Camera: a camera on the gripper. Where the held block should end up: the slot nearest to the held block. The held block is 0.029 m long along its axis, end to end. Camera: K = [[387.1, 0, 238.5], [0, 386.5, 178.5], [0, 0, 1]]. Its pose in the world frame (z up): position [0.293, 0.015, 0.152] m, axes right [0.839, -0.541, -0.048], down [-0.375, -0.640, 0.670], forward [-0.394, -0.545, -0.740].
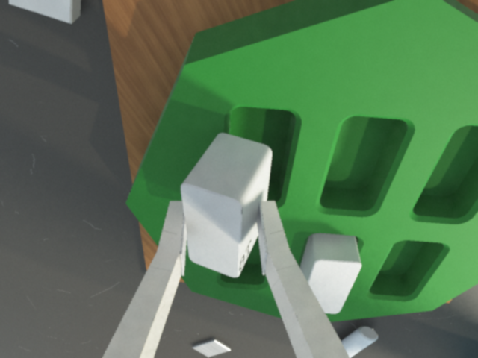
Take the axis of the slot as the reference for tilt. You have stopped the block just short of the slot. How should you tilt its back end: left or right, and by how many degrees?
Right, 20°

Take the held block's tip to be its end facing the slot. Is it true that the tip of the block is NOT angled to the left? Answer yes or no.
yes

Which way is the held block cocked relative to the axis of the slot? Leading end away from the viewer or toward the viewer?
toward

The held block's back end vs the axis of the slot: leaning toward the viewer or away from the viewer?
away

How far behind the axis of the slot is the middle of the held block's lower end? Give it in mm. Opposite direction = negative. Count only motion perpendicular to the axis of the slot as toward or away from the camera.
6

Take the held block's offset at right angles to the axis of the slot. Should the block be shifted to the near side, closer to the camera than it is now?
Yes

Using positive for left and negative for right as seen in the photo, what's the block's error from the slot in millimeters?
+6 mm

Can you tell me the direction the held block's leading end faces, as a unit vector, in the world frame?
[0.31, -0.15, -0.94]

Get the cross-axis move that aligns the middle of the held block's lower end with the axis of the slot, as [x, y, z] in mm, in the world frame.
[8.3, 2.1, 0.0]

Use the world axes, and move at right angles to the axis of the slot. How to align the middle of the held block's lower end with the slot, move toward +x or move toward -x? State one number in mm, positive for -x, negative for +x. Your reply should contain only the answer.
-8

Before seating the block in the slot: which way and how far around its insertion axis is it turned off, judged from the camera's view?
counterclockwise 2°

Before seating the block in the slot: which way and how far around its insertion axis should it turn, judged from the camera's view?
clockwise 2°

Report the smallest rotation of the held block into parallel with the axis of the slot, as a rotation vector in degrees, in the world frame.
[9, 18, 0]

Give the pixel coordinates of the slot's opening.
[257, 163]

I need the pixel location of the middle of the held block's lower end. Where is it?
[242, 182]

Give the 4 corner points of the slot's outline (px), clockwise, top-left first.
[230, 108], [298, 113], [279, 207], [224, 203]

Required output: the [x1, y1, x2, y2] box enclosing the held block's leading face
[218, 131, 271, 224]

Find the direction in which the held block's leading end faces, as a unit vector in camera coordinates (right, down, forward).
[0.38, -0.65, 0.65]

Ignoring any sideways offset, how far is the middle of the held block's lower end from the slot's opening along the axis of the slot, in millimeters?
5 mm
